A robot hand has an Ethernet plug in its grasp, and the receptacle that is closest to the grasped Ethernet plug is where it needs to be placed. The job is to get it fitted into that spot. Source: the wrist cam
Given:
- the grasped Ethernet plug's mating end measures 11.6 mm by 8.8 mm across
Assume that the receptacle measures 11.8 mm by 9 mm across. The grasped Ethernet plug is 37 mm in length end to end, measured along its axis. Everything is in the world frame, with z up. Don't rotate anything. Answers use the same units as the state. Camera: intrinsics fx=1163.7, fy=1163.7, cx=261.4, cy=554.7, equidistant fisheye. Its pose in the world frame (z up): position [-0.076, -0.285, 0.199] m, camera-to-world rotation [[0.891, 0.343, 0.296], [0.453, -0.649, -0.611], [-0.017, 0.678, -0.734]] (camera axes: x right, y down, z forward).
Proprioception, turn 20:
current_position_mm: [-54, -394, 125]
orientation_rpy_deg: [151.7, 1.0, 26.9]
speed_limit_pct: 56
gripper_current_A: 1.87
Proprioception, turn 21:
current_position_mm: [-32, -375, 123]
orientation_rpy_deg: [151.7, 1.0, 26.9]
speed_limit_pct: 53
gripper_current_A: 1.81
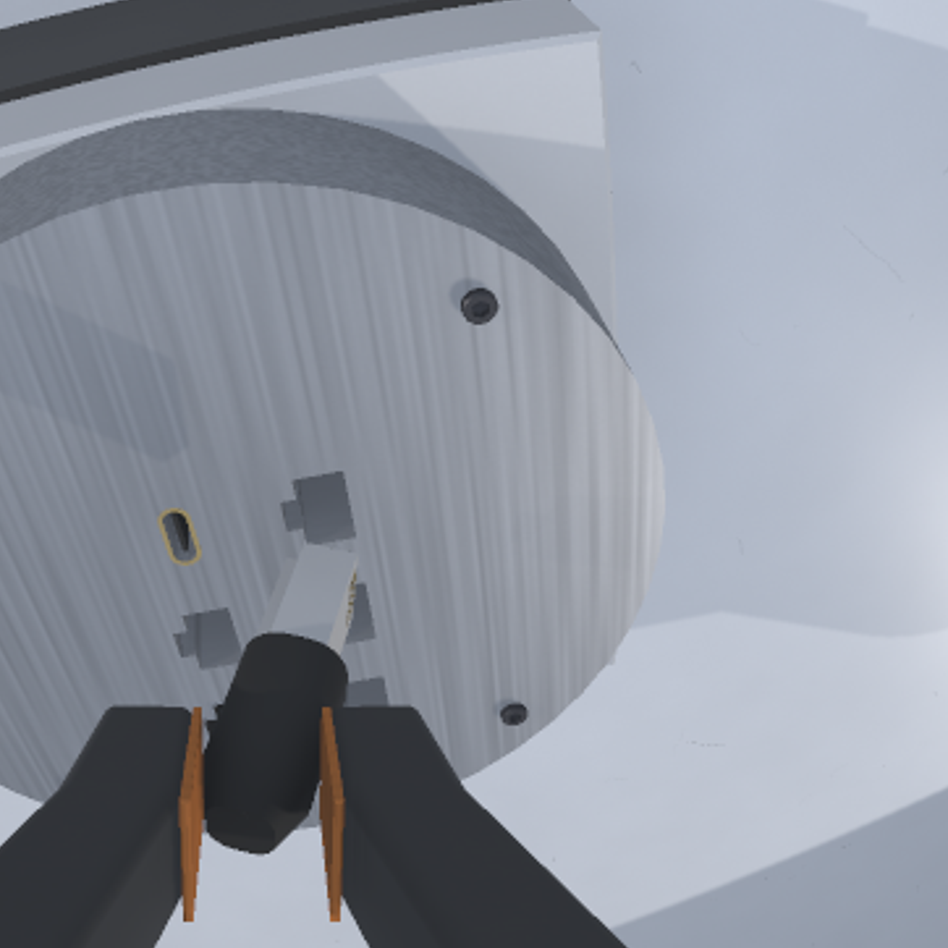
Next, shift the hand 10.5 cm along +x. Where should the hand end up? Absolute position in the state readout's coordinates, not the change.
[73, -375, 123]

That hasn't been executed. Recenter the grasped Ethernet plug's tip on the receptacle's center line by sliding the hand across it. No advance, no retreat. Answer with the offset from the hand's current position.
[1, 0, 0]
